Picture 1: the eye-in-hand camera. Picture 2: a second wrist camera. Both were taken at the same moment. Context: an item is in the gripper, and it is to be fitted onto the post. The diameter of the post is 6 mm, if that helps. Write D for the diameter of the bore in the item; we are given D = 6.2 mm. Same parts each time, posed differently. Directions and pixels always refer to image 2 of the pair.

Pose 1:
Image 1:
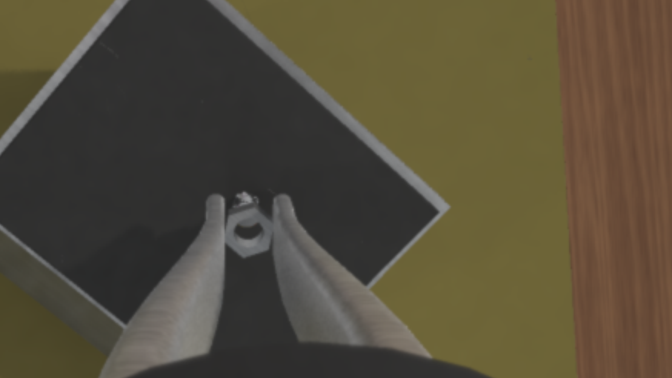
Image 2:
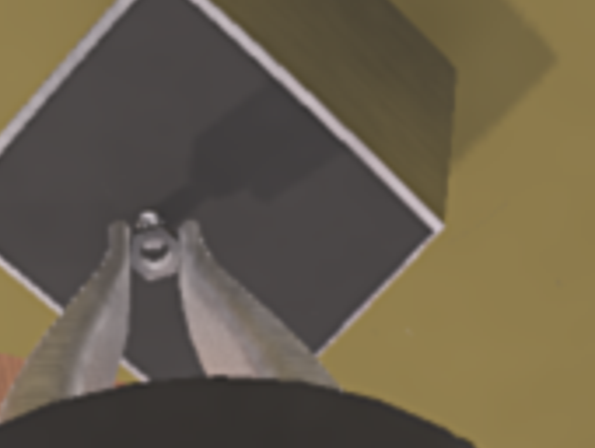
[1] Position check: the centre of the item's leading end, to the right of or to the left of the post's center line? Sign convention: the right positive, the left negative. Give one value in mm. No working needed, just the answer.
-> 0
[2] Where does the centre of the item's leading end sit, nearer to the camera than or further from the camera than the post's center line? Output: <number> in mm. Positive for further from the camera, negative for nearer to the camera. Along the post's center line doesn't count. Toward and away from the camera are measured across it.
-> 0
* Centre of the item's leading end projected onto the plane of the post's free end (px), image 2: (153, 236)

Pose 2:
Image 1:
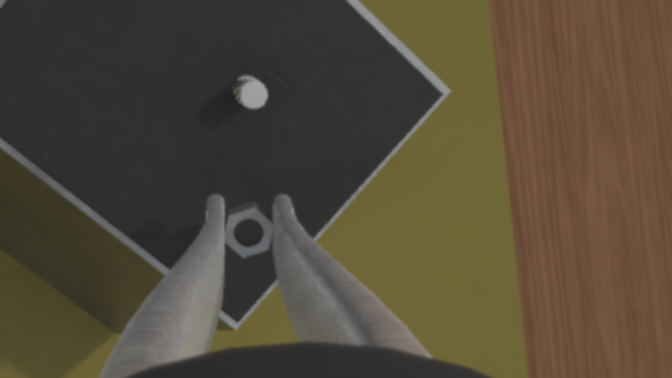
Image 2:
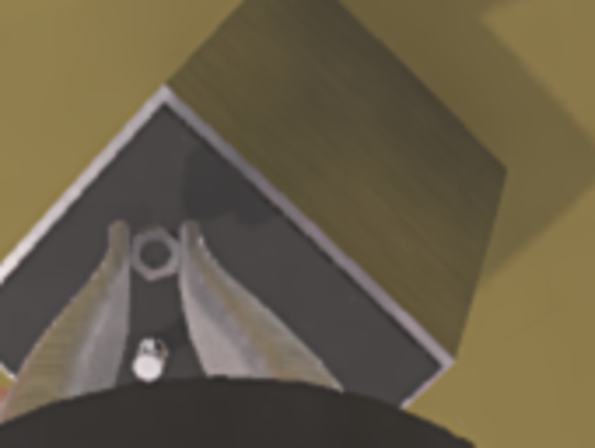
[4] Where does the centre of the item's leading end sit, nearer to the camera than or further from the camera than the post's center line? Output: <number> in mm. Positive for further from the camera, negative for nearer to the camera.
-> -26
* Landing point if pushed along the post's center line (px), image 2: (155, 243)

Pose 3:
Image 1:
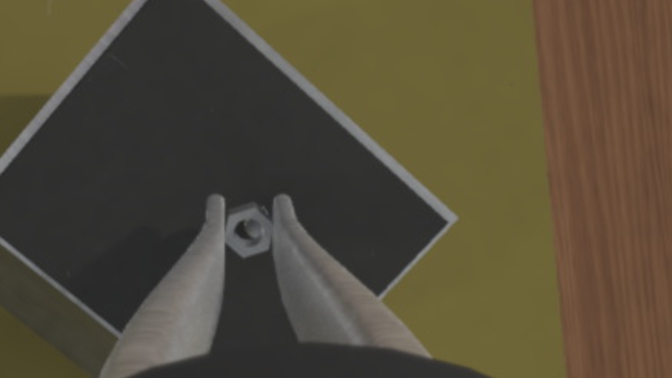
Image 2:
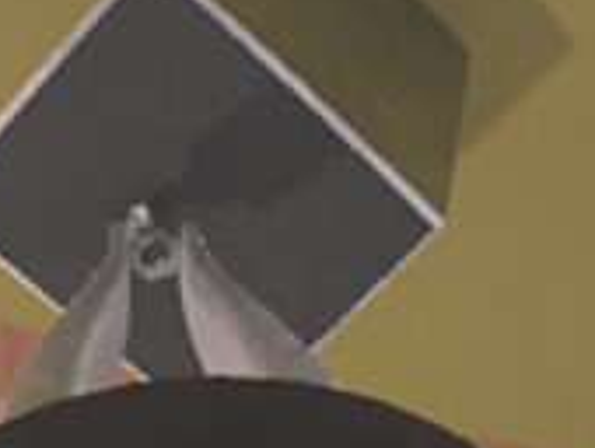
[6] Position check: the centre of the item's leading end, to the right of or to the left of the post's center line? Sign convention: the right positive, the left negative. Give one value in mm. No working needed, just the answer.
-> 3
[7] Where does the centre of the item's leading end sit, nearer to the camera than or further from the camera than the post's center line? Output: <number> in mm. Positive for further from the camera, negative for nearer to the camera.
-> 1
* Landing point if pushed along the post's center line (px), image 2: (154, 238)

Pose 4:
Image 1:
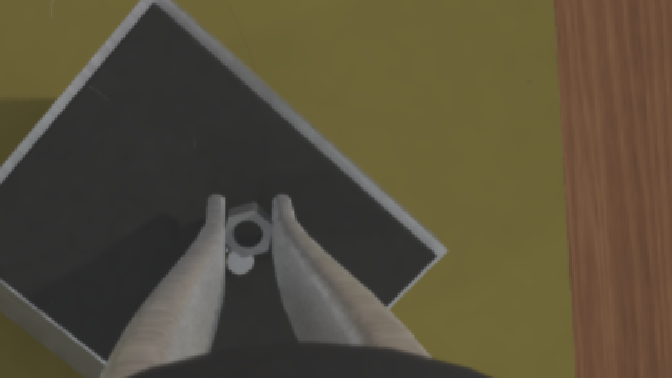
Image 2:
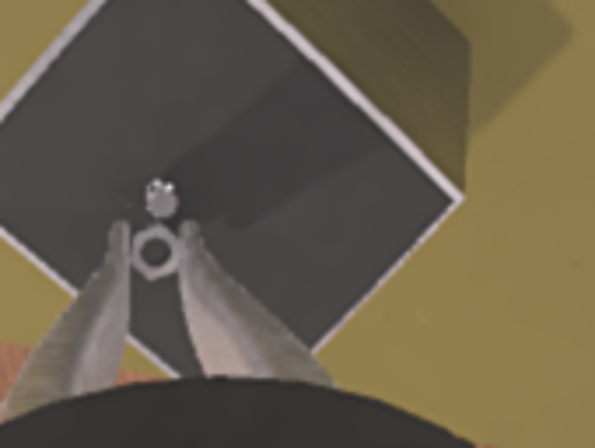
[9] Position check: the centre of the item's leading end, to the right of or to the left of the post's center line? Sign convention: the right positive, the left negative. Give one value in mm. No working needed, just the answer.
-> -2
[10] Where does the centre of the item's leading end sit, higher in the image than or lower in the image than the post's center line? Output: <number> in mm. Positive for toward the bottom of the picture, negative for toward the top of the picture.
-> 9
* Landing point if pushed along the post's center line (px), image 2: (153, 245)

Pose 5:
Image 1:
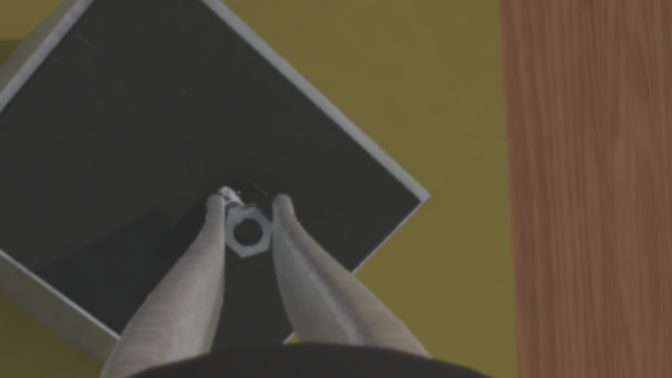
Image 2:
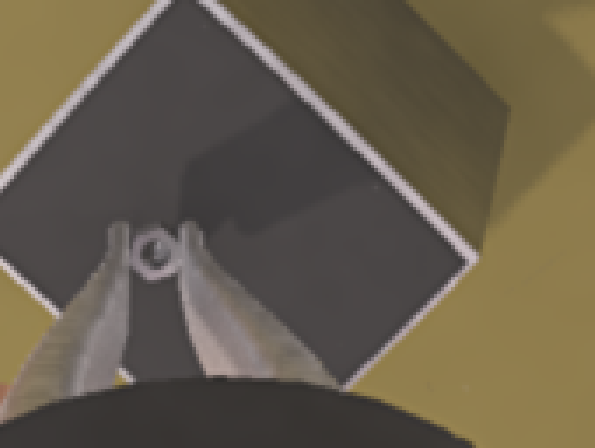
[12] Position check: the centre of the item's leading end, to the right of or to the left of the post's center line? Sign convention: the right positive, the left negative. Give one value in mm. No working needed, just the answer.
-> -3
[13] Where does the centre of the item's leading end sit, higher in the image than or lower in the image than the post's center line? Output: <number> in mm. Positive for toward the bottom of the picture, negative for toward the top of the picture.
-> -2
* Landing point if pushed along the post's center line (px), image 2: (155, 244)

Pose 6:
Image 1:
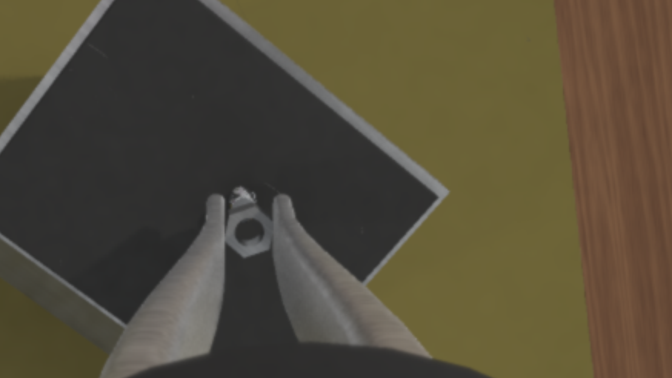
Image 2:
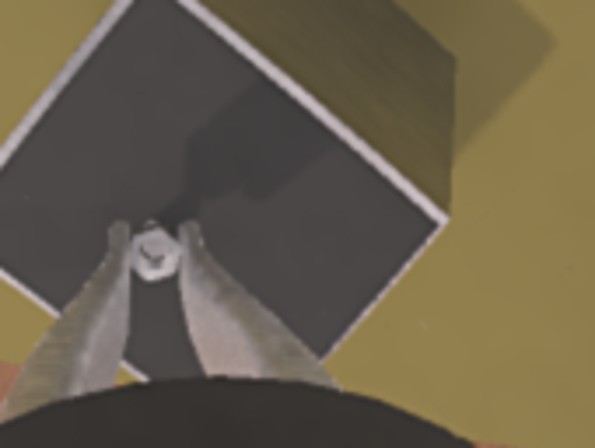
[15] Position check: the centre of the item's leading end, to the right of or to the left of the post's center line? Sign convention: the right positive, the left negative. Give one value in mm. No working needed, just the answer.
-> 0
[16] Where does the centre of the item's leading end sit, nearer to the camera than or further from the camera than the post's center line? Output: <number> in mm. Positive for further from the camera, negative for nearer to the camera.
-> -2
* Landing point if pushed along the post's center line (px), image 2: (153, 237)
